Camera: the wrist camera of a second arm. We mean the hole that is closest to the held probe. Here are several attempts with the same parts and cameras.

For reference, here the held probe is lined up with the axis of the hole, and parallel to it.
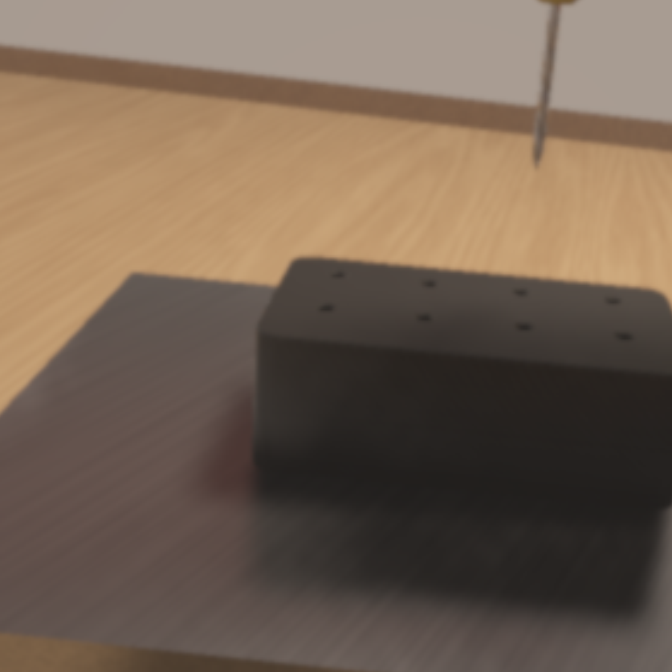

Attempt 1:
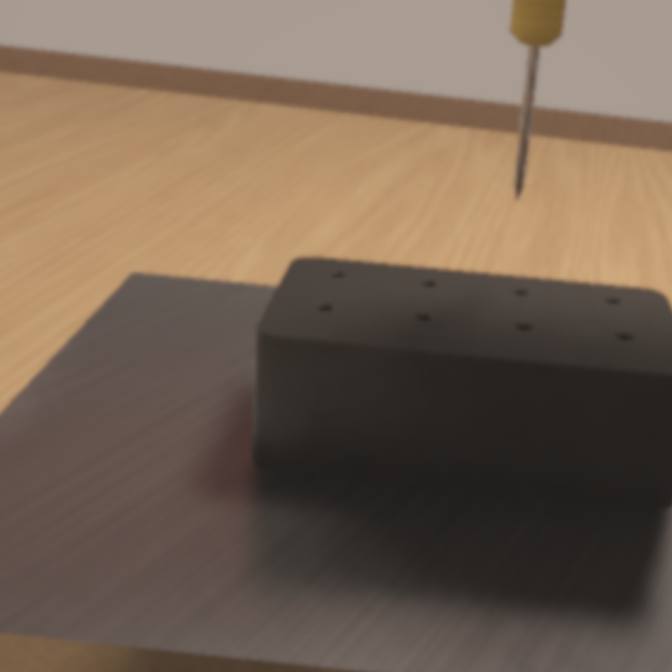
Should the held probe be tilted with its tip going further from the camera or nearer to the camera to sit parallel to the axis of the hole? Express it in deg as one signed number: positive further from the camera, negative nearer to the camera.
-3.8
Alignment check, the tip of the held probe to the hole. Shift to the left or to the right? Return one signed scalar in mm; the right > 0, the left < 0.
+2.9
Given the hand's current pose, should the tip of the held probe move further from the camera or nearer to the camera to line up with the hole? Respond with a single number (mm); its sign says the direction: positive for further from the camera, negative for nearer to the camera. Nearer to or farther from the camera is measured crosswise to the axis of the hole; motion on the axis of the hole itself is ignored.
-4.2
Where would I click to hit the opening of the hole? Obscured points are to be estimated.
(521,291)

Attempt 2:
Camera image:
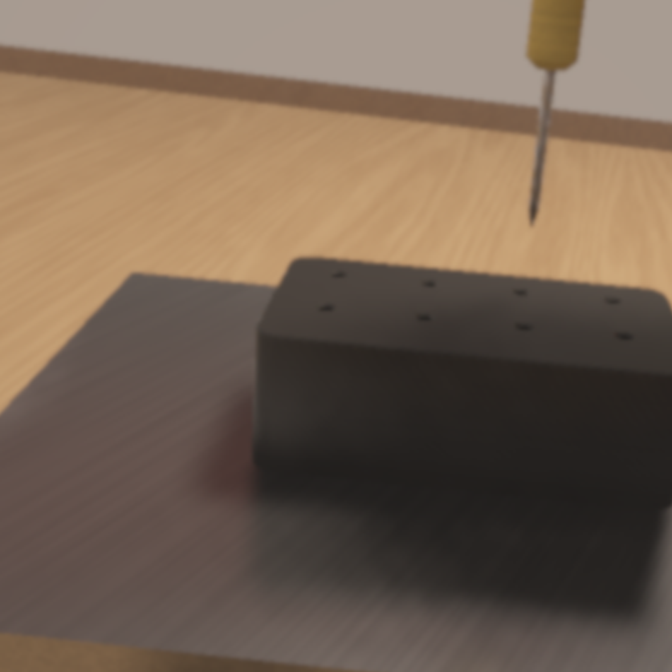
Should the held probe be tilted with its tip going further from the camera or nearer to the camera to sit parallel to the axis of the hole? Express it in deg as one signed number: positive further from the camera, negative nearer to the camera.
0.0
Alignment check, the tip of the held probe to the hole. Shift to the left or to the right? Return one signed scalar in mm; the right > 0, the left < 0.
-0.5
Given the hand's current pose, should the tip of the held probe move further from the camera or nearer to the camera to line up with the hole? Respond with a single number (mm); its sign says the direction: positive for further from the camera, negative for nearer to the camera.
-1.9
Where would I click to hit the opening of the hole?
(521,291)

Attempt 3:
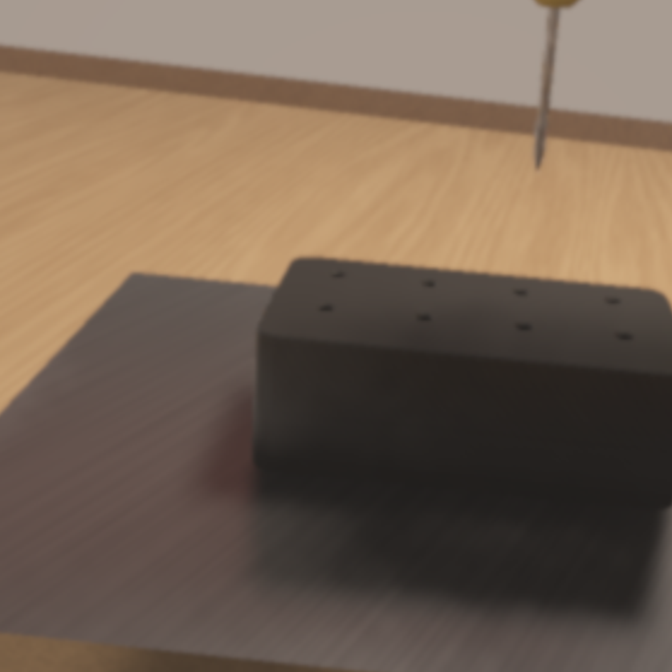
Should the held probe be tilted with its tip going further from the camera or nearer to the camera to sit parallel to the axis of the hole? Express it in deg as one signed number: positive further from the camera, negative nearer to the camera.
0.0
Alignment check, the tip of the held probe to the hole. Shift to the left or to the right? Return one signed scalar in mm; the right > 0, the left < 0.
-0.3
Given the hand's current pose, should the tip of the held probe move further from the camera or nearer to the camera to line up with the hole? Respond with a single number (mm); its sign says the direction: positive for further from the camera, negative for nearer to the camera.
-1.3
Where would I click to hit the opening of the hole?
(521,291)

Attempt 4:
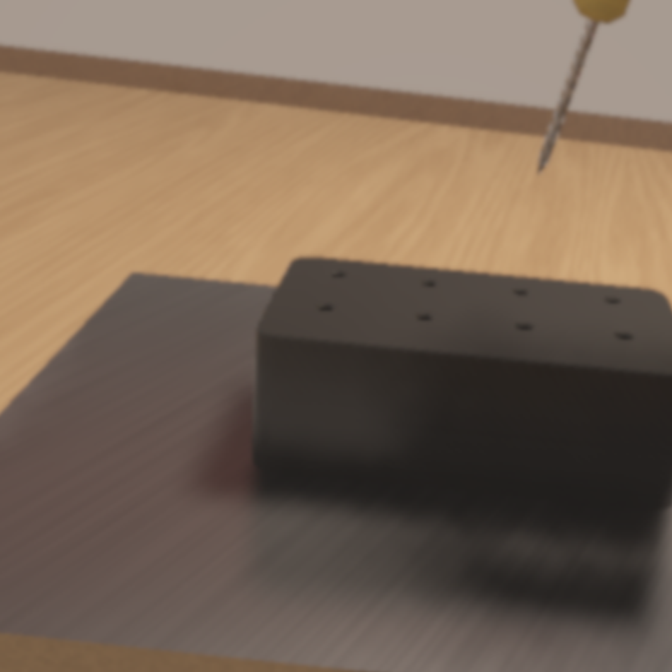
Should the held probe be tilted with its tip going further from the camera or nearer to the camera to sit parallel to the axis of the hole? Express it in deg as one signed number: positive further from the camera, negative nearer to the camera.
-6.6
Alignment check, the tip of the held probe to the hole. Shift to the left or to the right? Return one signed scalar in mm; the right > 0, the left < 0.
-0.6
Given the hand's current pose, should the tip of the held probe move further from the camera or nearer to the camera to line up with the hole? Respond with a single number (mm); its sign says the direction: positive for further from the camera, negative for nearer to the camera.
+2.4
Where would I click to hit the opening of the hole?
(521,291)

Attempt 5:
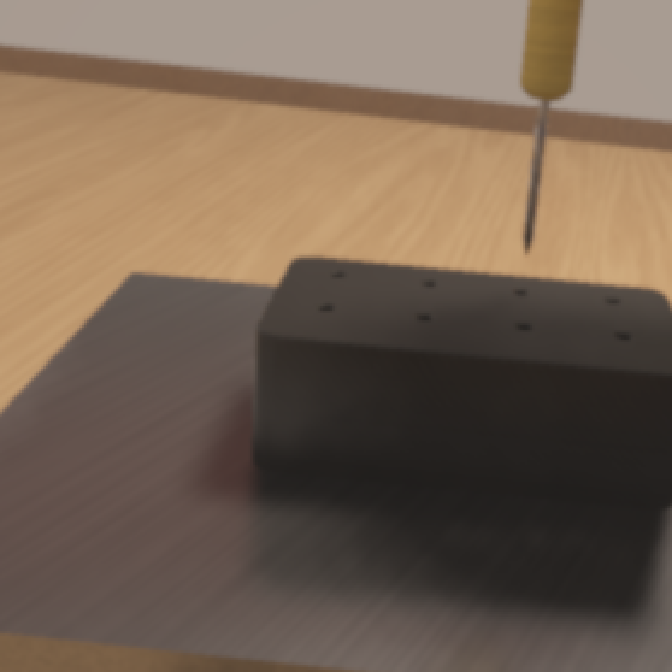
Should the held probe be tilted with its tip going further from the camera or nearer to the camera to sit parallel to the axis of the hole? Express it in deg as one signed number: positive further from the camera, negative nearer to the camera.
+0.1
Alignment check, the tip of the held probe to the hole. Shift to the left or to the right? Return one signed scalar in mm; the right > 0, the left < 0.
-0.2
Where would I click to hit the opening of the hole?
(521,291)

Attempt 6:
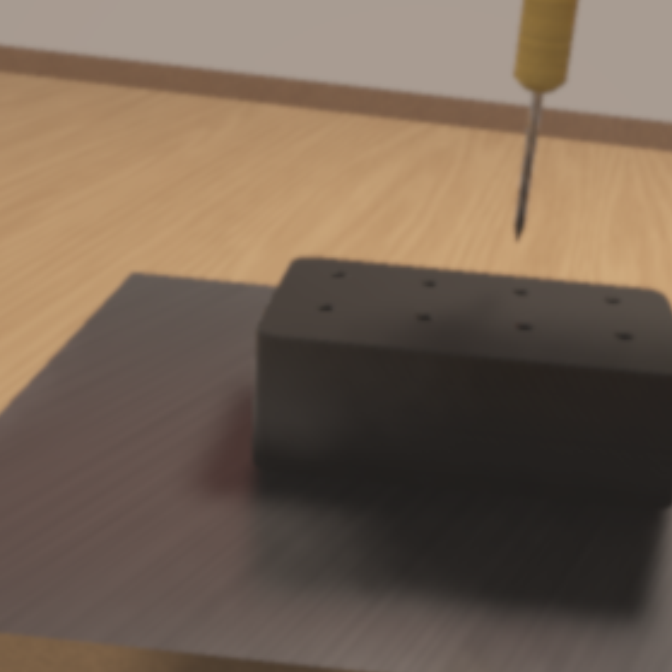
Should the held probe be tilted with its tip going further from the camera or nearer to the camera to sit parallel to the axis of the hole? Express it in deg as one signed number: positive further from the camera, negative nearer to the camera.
-6.3
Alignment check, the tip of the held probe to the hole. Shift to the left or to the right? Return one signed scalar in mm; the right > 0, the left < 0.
+2.0
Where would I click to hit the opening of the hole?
(521,291)

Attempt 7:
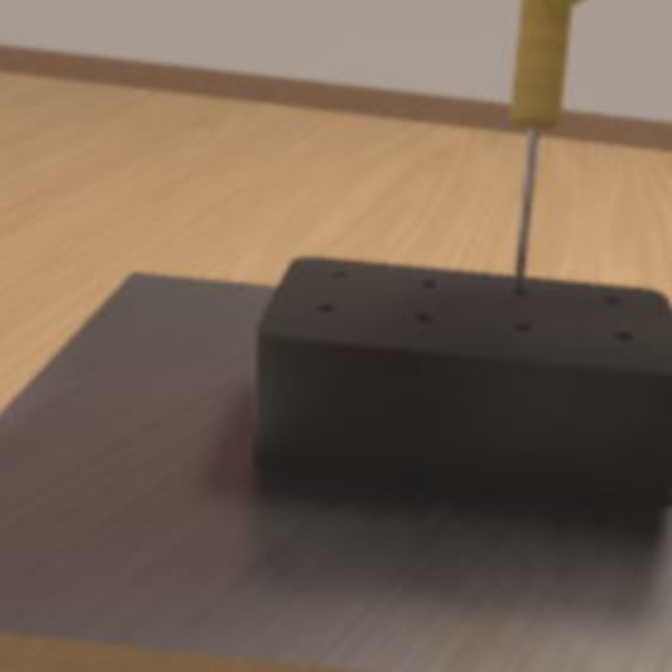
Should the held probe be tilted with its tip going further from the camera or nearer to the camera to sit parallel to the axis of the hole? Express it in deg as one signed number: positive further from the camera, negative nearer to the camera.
+10.5
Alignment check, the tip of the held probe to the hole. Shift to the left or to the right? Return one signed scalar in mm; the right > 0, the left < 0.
+0.6
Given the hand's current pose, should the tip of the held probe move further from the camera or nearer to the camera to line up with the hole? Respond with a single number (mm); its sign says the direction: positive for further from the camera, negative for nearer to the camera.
+1.1
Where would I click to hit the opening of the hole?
(521,291)
